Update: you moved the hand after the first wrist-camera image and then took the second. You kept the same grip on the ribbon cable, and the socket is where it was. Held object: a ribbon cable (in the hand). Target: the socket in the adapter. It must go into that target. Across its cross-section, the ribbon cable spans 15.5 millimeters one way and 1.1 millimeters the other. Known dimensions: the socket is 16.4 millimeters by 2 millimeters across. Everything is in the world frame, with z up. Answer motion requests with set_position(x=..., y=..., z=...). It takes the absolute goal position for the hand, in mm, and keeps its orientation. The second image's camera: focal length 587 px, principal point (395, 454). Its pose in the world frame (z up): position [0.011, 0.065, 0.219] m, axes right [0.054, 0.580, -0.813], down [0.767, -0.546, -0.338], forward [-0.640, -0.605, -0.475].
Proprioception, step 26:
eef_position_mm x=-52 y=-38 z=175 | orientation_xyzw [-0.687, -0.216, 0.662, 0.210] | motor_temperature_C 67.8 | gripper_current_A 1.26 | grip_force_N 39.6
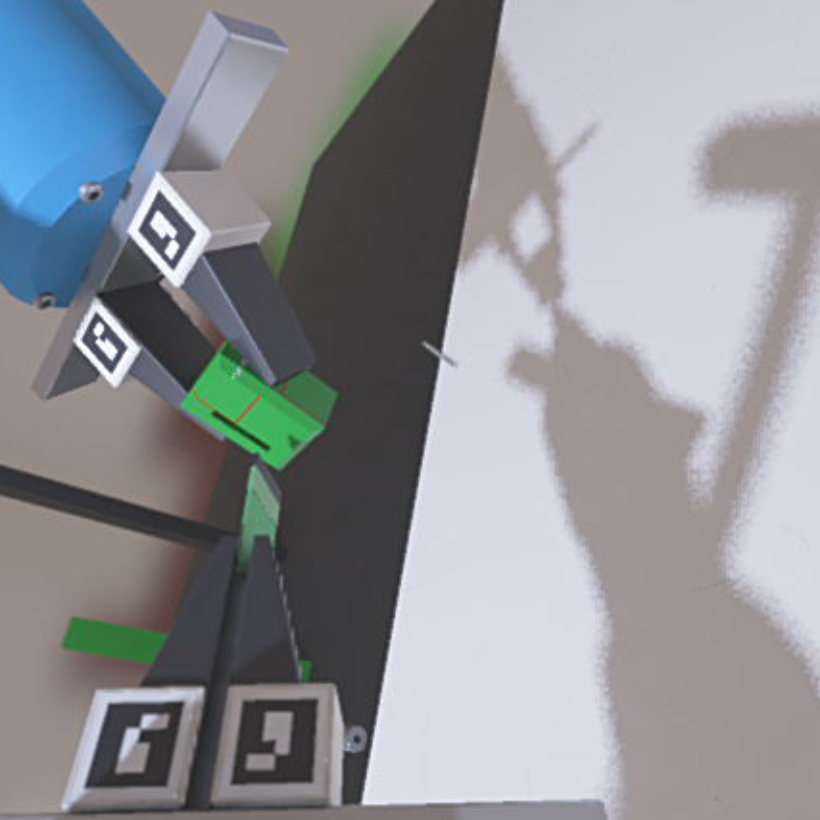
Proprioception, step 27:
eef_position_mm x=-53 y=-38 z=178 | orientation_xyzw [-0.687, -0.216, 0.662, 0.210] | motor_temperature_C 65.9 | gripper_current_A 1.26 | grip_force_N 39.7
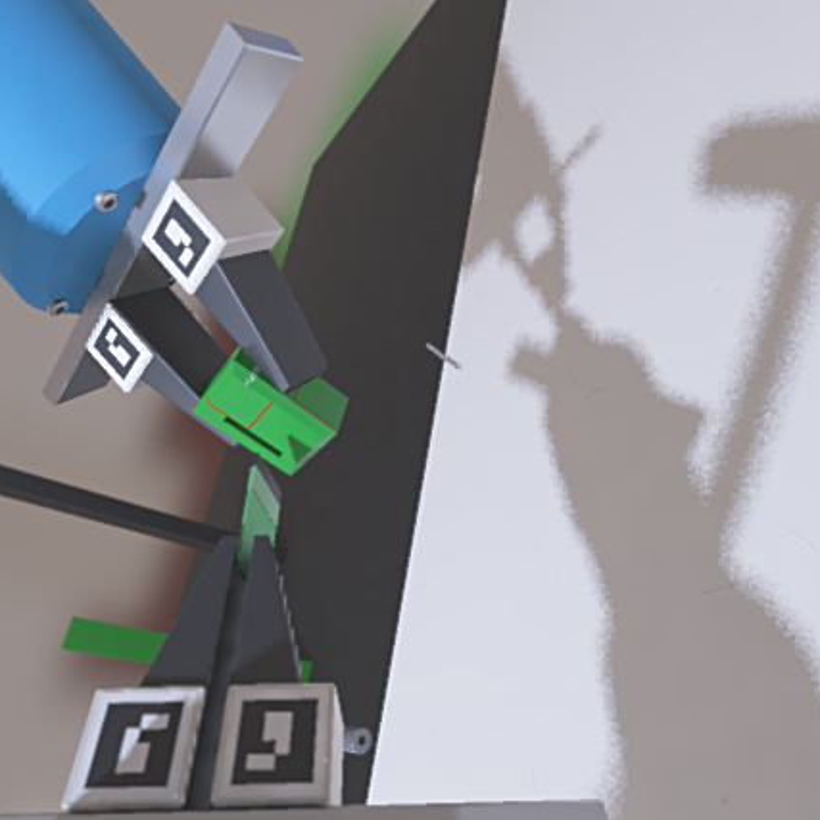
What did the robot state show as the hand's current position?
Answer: x=-53 y=-38 z=178
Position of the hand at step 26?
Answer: x=-52 y=-38 z=175
